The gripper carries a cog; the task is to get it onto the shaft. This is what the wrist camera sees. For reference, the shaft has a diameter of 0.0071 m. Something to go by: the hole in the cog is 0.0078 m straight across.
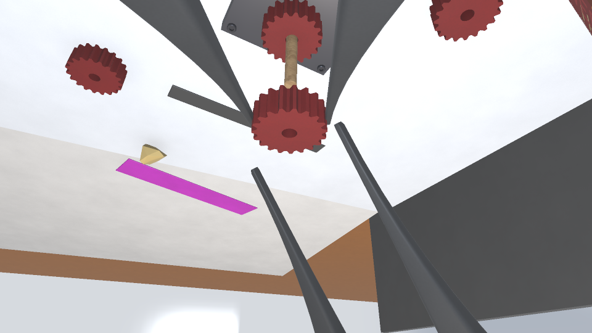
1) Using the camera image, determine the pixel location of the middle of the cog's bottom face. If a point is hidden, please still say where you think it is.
x=289, y=110

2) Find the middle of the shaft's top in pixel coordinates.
x=290, y=85

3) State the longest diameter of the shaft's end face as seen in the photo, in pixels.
11 px

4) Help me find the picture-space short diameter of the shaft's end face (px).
8 px

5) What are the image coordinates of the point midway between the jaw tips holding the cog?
x=290, y=121

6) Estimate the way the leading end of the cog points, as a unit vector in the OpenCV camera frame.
[0.00, -0.86, 0.51]

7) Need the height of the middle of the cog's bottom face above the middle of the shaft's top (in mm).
20.5 mm

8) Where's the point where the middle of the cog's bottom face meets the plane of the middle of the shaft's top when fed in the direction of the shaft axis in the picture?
x=290, y=81

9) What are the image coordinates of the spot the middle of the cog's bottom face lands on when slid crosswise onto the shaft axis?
x=289, y=114

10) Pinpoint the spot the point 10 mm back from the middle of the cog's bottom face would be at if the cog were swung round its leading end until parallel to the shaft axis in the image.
x=289, y=125

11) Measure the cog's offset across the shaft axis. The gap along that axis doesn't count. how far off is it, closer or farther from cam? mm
closer, 3.2 mm

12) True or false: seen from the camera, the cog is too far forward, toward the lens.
True

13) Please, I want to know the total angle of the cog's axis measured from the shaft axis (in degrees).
0.7°
